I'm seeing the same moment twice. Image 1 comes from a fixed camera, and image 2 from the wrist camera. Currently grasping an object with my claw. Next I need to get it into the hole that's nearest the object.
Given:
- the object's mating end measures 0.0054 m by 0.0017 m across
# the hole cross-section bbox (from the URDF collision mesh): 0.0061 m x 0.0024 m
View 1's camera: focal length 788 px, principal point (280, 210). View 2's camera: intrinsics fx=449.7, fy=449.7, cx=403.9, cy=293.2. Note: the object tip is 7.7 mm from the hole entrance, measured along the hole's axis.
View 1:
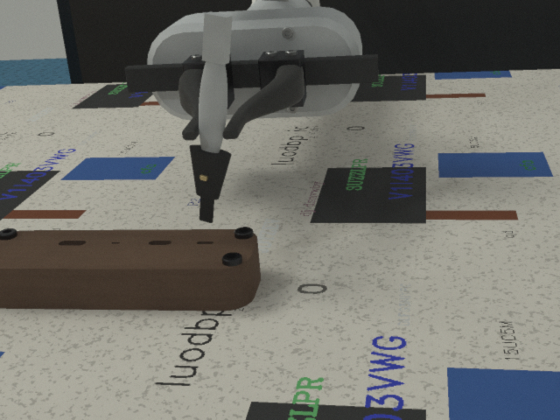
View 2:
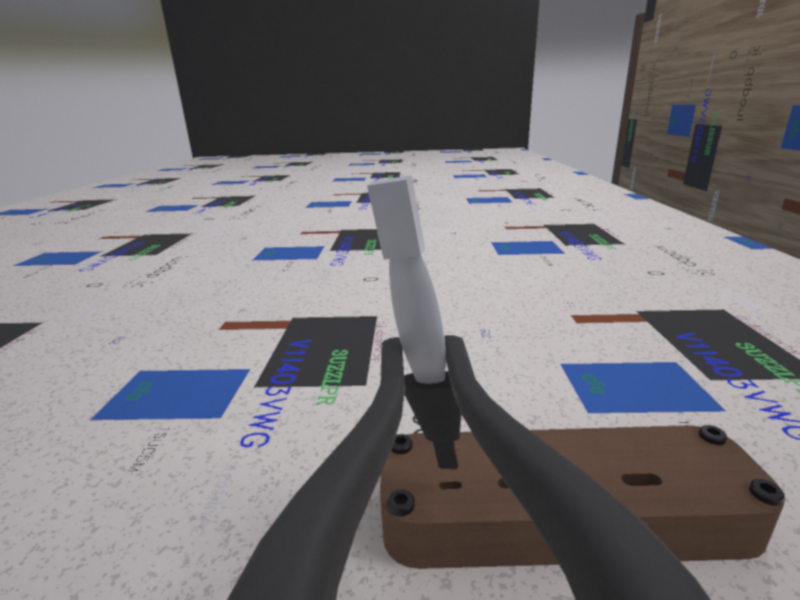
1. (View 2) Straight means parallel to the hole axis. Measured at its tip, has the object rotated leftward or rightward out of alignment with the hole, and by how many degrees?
Rightward, 9°

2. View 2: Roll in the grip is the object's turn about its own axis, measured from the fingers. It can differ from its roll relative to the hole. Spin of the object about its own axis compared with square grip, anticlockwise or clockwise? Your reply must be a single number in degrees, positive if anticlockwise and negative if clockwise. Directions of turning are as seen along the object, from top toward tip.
-18

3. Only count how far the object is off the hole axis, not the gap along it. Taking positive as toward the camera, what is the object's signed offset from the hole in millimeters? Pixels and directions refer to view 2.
+1.6 mm

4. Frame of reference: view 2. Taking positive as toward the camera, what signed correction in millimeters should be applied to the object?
-1.6 mm

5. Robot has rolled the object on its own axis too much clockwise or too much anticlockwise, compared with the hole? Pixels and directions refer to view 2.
clockwise

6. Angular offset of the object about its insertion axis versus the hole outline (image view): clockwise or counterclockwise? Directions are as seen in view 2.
clockwise

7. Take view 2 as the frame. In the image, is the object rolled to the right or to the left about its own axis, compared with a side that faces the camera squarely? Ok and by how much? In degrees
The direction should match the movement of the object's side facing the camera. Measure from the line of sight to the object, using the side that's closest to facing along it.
19° left

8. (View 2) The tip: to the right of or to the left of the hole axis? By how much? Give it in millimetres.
0.6 mm left

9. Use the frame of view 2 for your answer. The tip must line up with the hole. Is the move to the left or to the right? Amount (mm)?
0.6 mm right

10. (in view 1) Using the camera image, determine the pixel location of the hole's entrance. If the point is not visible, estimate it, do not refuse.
(205, 242)

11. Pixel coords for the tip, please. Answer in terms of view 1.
(206, 220)

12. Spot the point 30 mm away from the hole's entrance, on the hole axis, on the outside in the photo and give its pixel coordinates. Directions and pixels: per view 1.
(195, 162)

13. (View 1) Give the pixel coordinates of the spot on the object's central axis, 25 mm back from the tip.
(210, 154)

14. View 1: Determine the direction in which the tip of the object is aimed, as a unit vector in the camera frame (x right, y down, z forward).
[-0.09, 0.91, 0.41]

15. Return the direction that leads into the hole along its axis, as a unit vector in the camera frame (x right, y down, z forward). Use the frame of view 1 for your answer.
[0.07, 0.92, 0.38]

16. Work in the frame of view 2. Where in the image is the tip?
(448, 466)

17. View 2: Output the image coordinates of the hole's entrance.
(450, 485)

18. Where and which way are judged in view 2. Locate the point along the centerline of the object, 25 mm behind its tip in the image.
(431, 384)

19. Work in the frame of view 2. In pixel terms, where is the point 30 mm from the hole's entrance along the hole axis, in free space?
(451, 388)

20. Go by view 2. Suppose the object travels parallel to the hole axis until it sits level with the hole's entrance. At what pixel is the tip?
(448, 489)

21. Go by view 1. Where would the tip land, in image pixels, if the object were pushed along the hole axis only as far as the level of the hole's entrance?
(208, 240)

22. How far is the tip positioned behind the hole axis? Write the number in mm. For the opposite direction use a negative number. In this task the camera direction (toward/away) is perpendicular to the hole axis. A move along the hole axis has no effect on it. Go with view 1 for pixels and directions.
1.2

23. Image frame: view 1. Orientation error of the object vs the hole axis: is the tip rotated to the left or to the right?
Left
